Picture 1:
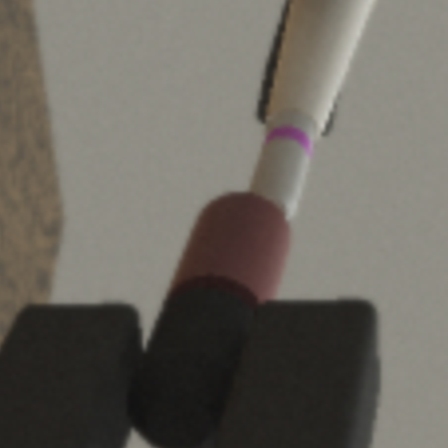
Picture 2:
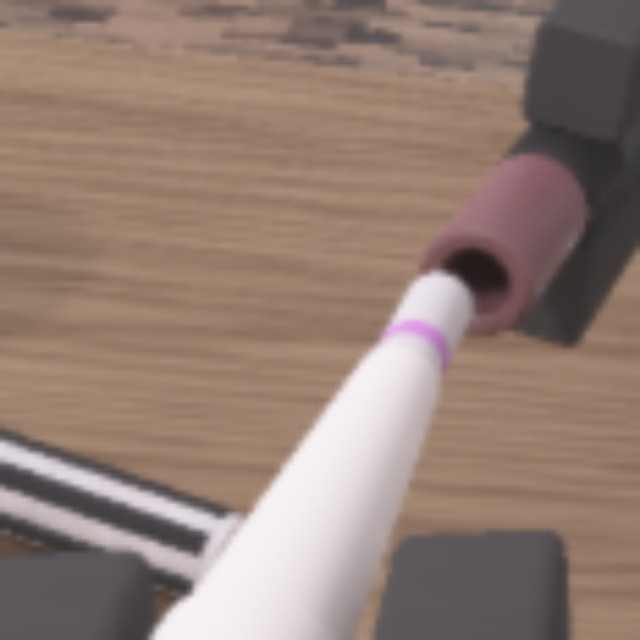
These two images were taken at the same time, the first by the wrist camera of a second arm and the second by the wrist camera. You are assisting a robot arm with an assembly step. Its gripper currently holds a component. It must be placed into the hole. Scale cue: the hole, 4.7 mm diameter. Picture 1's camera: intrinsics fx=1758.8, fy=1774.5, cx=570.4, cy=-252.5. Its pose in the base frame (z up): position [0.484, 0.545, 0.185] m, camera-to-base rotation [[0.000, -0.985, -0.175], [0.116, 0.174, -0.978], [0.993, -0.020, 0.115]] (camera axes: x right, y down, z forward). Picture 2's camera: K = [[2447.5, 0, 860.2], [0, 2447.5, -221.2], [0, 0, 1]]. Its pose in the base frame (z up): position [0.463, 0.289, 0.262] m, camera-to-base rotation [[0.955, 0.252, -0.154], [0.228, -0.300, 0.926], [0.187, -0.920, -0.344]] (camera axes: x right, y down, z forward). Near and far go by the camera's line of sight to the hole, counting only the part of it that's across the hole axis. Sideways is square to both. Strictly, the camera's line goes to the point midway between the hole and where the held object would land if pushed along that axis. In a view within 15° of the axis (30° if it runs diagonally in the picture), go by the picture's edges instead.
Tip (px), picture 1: (268, 211)
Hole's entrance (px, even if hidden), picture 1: (243, 234)
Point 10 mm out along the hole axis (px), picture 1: (263, 174)
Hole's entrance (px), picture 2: (474, 284)
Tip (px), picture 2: (443, 297)
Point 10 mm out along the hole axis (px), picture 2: (421, 354)
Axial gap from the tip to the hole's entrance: 0.005 m
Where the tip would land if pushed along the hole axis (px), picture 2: (469, 264)
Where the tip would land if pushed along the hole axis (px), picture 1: (259, 241)

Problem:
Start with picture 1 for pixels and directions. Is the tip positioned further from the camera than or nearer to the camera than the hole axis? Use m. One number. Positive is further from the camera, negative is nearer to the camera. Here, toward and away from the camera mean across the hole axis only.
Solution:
0.000

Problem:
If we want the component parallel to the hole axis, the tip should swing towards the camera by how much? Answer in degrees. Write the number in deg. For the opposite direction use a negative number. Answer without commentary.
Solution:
6

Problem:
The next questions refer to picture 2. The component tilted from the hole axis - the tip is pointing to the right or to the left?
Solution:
Left

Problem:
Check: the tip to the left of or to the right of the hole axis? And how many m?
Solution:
0.001 m left

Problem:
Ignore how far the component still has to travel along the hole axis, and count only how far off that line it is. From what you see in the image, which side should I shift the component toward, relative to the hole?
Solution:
The right
